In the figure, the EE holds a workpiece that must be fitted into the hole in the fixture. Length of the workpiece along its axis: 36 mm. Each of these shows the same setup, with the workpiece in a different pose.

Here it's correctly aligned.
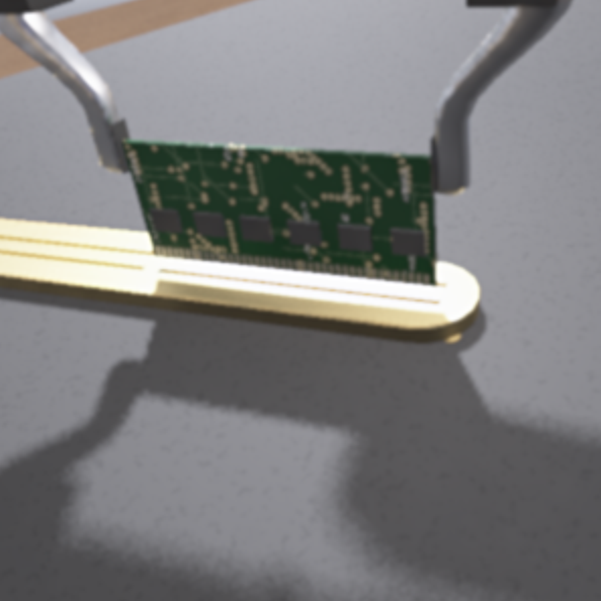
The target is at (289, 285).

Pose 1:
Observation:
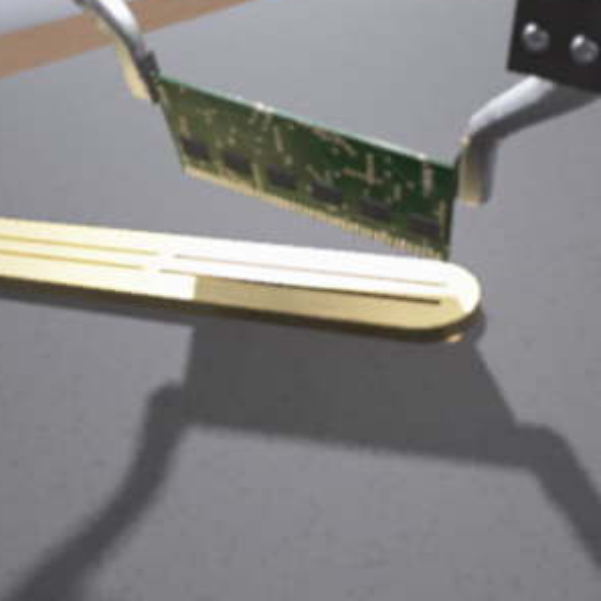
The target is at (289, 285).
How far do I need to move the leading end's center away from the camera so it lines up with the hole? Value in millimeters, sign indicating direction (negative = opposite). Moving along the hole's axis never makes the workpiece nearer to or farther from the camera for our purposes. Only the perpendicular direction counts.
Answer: -12
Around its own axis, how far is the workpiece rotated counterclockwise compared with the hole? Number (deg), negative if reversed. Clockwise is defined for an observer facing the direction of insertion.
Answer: -9
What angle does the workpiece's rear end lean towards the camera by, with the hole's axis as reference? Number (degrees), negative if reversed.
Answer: 22
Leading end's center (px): (308, 214)
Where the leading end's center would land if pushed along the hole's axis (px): (315, 259)

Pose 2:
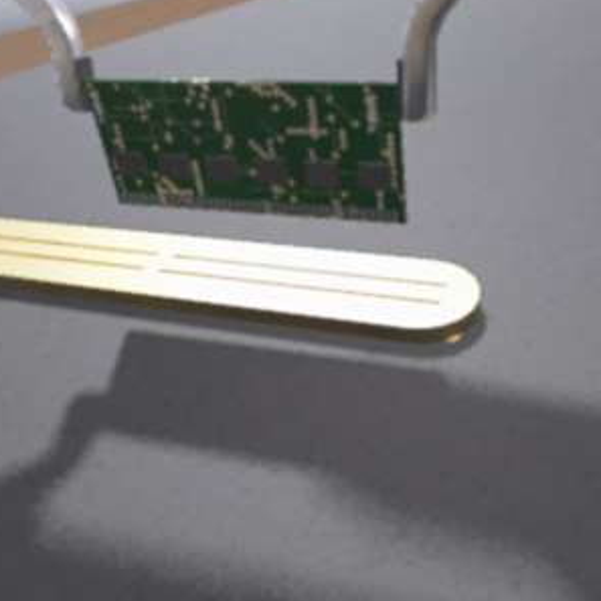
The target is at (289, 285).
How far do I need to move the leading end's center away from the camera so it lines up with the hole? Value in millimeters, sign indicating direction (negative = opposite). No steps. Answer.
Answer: -7
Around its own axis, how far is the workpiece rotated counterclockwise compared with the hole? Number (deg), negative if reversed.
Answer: 1
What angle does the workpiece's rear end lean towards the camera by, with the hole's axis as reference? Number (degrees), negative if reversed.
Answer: 0
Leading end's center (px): (254, 212)
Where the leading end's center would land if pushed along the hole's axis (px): (267, 277)

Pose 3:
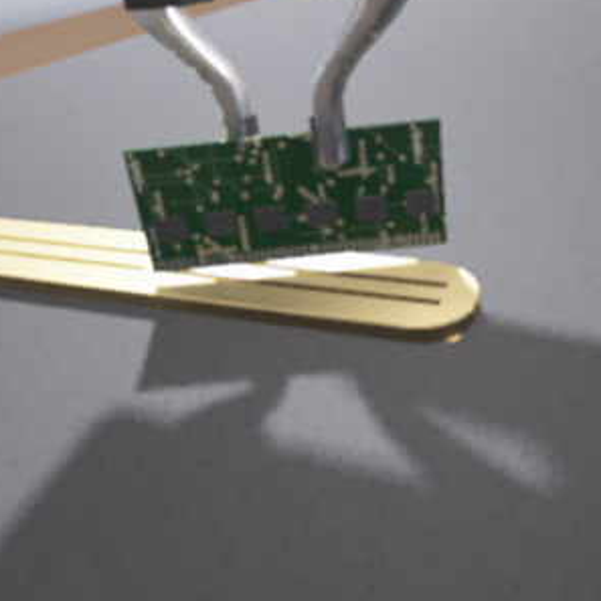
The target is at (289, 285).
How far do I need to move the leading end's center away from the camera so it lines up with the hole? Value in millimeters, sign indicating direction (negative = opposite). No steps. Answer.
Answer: -8
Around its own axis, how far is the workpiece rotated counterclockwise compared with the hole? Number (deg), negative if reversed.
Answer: 21
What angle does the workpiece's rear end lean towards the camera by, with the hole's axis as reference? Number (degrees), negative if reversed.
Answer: -7
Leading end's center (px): (300, 258)
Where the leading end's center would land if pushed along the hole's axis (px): (302, 267)

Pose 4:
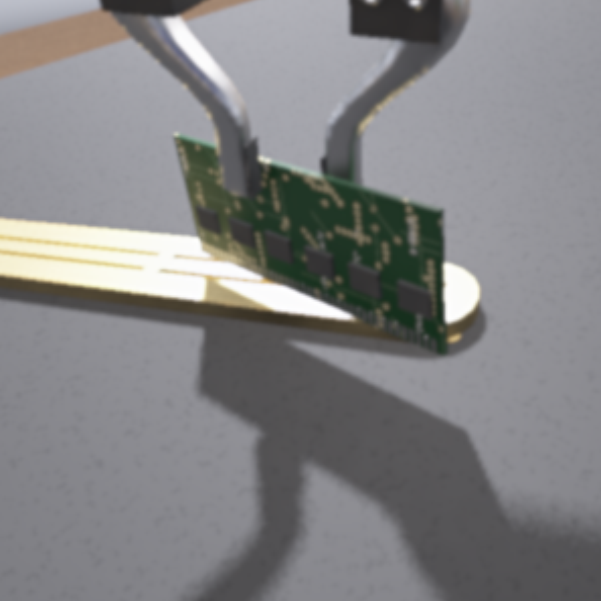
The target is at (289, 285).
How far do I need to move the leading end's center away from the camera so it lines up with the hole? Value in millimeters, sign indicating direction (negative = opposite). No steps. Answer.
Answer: 15
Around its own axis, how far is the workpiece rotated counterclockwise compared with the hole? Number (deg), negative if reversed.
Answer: -21
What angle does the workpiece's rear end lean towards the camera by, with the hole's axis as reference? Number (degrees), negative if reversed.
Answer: 0
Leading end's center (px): (308, 296)
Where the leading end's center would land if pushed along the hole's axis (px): (310, 313)

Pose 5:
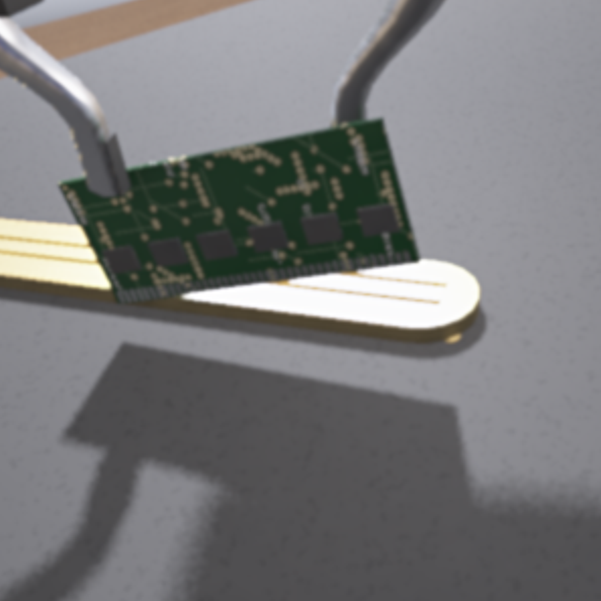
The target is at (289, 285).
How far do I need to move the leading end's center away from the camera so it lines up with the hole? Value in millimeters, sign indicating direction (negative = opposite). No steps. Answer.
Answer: 12
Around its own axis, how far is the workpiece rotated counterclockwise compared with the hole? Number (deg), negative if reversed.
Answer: 7
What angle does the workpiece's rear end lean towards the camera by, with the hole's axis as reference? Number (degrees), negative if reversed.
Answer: -6
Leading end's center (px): (259, 284)
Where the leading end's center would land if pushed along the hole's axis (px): (266, 315)

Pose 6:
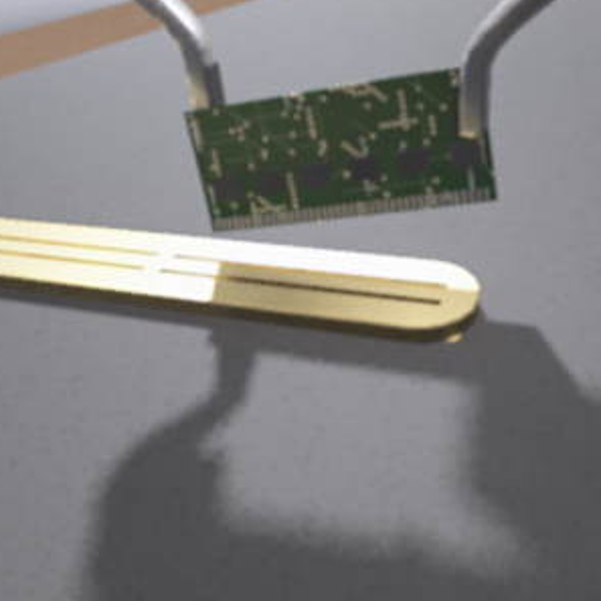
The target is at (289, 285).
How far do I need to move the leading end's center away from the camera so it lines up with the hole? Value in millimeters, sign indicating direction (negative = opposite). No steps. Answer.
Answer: -11
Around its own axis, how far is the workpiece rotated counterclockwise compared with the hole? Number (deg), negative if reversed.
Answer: 6
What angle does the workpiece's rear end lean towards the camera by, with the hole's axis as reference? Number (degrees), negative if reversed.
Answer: -15
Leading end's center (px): (348, 217)
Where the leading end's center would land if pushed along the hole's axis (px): (352, 256)

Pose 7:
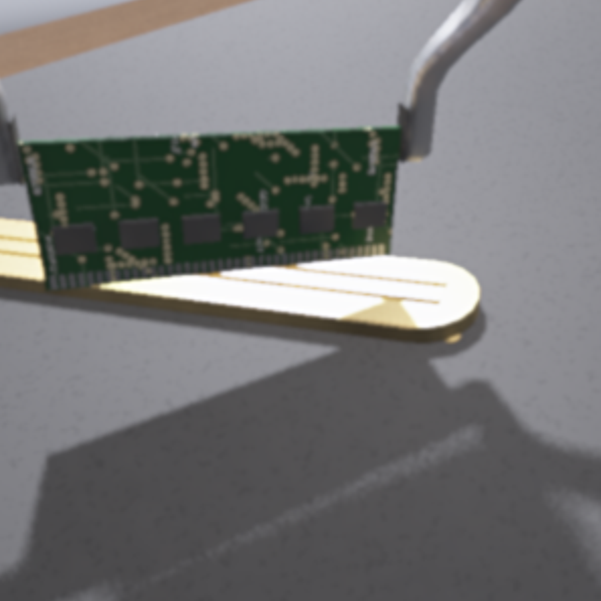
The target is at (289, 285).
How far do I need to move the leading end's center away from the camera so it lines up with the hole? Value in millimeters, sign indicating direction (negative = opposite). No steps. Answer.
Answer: 10
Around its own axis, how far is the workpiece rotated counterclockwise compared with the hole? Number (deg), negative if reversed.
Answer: 35
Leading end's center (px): (230, 271)
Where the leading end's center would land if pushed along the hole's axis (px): (240, 317)
